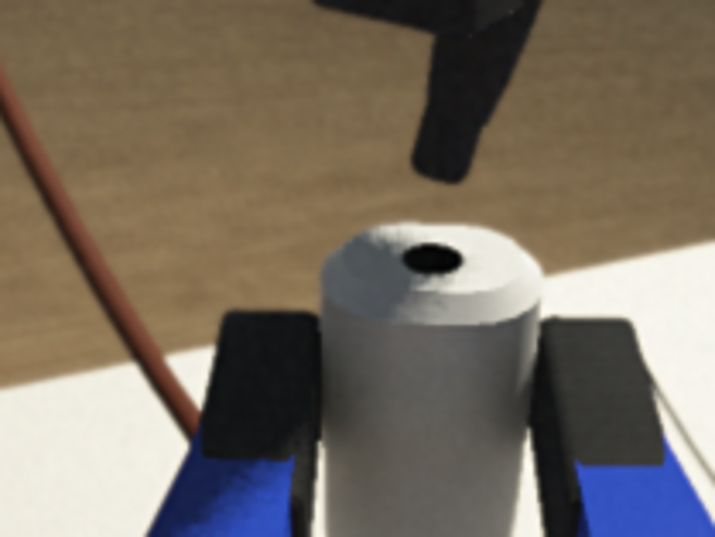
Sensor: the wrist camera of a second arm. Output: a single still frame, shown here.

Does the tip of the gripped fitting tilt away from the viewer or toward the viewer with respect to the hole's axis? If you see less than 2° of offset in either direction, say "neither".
Toward
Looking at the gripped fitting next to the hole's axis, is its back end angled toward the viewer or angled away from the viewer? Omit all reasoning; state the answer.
Away
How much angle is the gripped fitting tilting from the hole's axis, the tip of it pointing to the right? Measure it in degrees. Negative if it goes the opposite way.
-13
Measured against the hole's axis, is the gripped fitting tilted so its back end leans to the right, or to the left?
Right
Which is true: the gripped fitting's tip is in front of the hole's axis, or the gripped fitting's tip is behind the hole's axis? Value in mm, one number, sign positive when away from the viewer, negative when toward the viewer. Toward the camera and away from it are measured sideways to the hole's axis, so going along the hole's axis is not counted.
-2.6
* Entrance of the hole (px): (432, 258)
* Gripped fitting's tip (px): (436, 174)
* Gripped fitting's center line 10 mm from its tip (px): (469, 65)
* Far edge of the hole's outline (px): (433, 243)
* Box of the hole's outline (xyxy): [402, 243, 462, 274]
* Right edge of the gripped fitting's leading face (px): (462, 181)
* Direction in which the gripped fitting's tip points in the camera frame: [-0.26, 0.89, 0.38]
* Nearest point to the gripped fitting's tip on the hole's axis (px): (437, 160)
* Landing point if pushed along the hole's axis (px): (432, 273)
